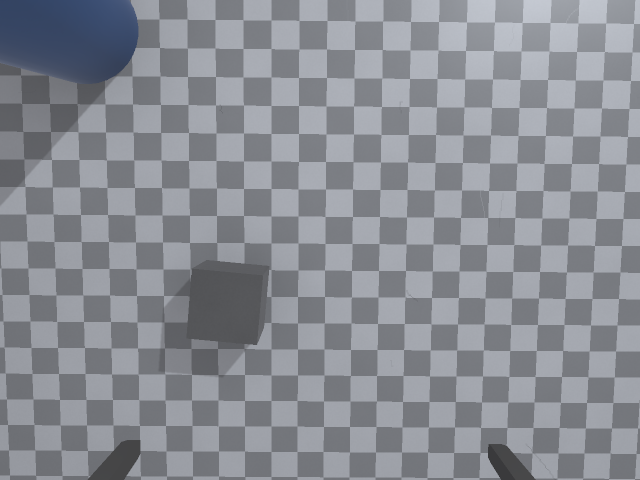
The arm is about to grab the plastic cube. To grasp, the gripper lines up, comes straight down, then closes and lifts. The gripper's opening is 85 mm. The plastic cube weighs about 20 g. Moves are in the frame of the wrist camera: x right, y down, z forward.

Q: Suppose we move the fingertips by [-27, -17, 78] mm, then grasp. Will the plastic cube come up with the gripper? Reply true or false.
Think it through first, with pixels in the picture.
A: Open fingertips: [138, 324] and [356, 327]
Their height above the table: 31 mm
Way in: clear.
Between the pads: nothing. They close 3 mm short of it.
Answer: false
